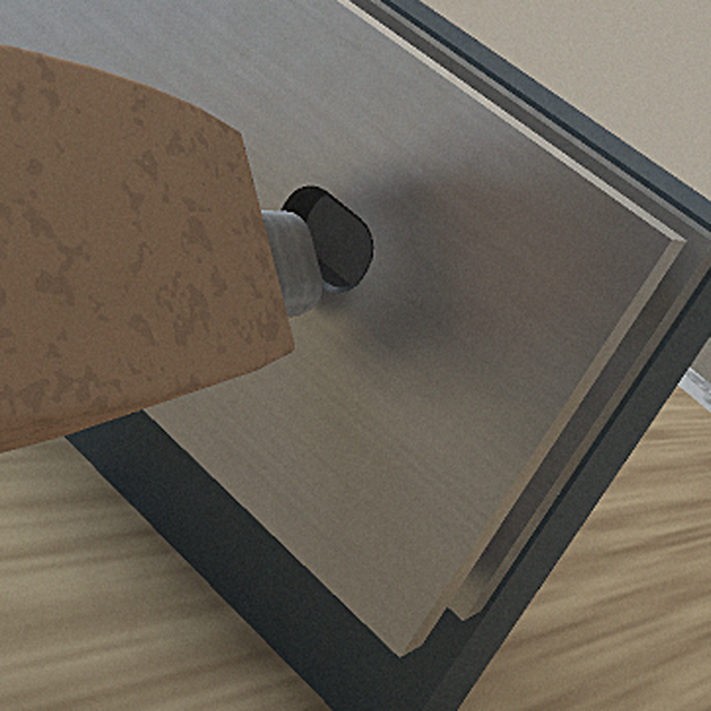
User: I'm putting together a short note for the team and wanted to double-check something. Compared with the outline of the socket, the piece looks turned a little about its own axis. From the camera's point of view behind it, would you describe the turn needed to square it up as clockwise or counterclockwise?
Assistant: Counterclockwise
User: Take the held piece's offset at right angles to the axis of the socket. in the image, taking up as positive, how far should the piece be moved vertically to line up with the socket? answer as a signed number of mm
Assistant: +2.6 mm
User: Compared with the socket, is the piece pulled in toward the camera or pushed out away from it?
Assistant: Pushed out
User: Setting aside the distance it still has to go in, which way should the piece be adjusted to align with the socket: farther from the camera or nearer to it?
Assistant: Nearer
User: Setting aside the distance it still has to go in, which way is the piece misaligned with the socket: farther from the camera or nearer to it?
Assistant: Farther
